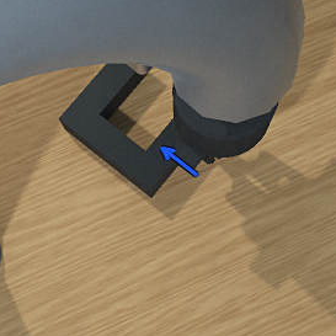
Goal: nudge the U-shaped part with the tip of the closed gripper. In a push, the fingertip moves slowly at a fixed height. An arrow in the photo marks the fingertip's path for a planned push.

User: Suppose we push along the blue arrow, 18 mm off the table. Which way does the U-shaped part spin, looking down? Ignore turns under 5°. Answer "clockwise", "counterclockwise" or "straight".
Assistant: straight
